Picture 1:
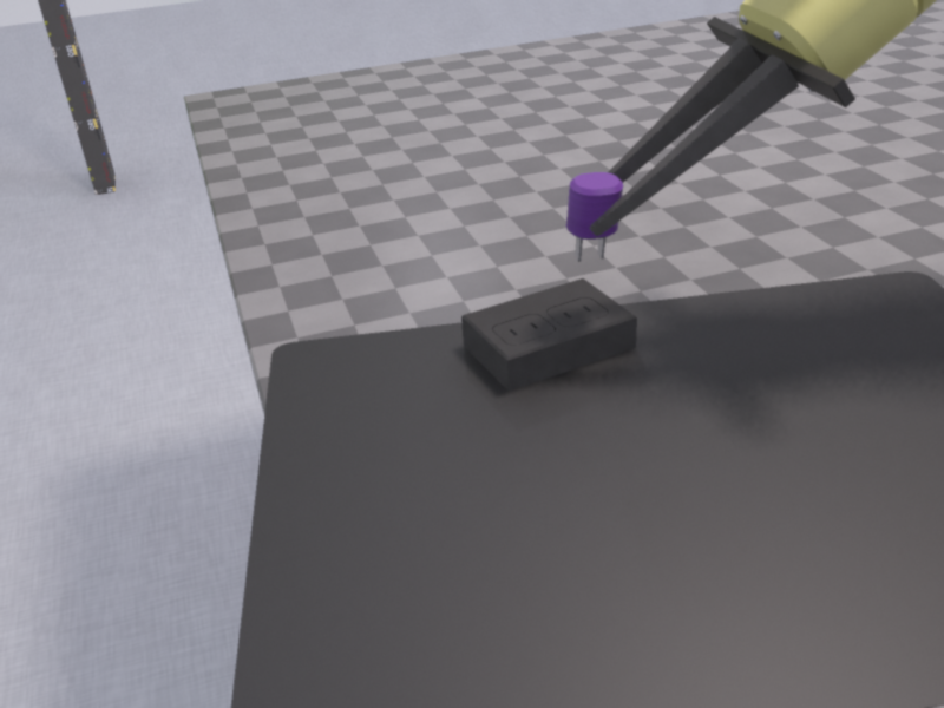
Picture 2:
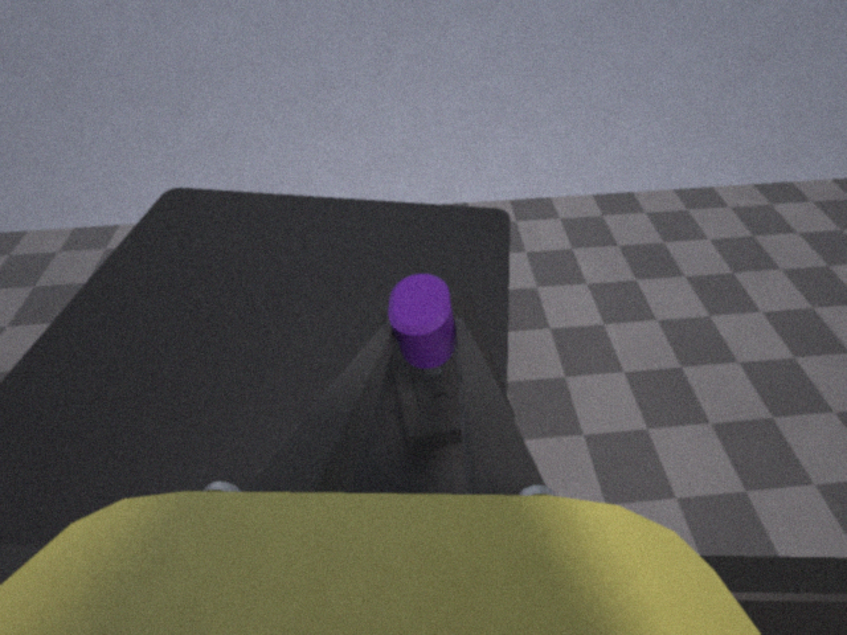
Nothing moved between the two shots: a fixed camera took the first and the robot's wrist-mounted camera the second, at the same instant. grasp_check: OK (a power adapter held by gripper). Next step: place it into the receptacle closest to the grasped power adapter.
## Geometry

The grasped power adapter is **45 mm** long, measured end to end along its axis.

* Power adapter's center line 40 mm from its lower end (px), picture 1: (595, 190)
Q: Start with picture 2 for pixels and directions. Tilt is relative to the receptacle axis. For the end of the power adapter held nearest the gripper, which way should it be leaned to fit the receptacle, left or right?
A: right
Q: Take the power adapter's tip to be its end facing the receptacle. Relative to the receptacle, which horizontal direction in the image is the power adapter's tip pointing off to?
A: Right
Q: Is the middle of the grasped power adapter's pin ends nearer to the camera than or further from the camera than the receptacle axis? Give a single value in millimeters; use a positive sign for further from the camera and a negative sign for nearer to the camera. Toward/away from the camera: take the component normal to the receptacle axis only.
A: -6.2
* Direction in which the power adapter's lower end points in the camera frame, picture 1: [-0.01, 0.79, 0.61]
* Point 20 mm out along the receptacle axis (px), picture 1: (577, 279)
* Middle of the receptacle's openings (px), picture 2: (437, 383)
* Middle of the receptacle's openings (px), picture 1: (577, 311)
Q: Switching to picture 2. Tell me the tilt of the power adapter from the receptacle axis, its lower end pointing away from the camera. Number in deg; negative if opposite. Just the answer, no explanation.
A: +3
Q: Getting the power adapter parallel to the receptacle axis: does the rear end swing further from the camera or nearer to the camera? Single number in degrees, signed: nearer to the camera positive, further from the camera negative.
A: -3
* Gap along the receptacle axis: 32.8 mm
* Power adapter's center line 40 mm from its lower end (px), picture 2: (420, 308)
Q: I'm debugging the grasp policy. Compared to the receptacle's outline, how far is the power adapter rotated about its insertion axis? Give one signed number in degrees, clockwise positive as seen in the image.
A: 14°
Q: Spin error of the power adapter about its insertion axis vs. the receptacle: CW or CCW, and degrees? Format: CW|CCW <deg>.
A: CW 14
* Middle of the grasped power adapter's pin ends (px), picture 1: (589, 257)
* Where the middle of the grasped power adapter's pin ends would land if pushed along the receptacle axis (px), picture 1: (588, 311)
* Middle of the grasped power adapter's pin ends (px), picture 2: (434, 360)
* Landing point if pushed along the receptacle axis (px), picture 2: (435, 394)
